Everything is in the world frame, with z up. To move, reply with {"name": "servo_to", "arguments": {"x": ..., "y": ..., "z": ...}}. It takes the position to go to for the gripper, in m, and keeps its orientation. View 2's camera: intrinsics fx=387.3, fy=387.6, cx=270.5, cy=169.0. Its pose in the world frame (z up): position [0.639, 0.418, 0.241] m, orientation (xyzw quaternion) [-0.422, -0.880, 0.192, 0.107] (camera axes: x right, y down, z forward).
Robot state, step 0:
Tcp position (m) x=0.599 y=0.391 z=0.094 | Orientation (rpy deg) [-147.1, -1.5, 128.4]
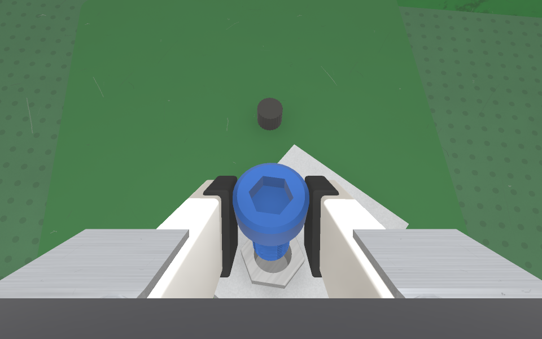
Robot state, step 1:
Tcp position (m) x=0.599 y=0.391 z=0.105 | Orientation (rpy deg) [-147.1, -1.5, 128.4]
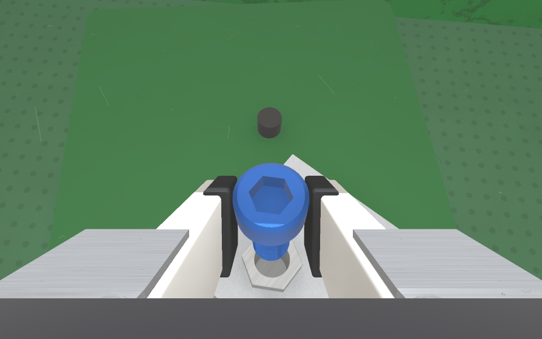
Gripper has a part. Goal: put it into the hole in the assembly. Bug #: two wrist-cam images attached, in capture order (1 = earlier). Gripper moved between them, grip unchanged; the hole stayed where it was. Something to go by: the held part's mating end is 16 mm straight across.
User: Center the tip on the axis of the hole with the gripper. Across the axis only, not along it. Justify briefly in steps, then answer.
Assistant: Now at x=0.599 y=0.391 z=0.105
Move by x=0.002 y=0.003 z=0.000
x: 0.599 + 0.002 = 0.601
y: 0.391 + 0.003 = 0.394
z: 0.105 + 0.000 = 0.105
Answer: {"name": "servo_to", "arguments": {"x": 0.601, "y": 0.394, "z": 0.105}}
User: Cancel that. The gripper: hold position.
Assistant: {"name": "servo_to", "arguments": {"x": 0.599, "y": 0.391, "z": 0.105}}
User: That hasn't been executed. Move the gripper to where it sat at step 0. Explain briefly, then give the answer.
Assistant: Now at x=0.599 y=0.391 z=0.105
Move by x=0.000 y=0.000 z=-0.011
x: 0.599 + 0.000 = 0.599
y: 0.391 + 0.000 = 0.391
z: 0.105 - 0.011 = 0.094
Answer: {"name": "servo_to", "arguments": {"x": 0.599, "y": 0.391, "z": 0.094}}
